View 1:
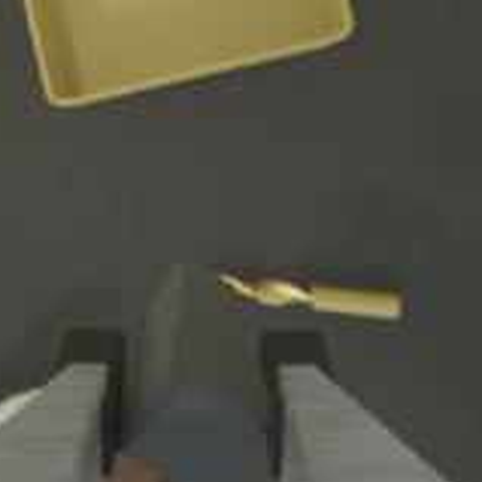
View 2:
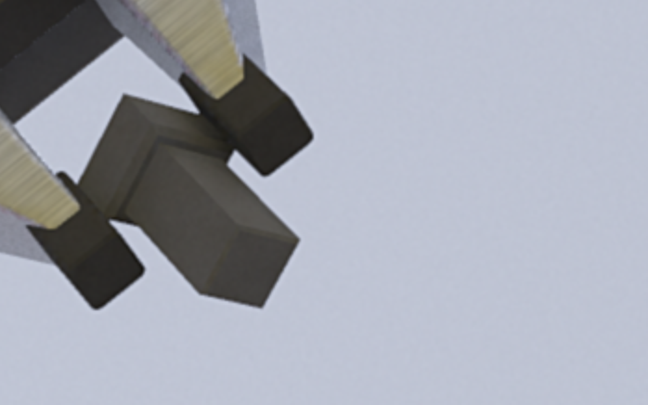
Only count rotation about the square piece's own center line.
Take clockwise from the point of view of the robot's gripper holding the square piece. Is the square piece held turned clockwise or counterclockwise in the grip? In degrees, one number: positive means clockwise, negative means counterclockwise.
31
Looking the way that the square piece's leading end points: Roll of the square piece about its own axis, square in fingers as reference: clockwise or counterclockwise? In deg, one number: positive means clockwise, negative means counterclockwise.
31
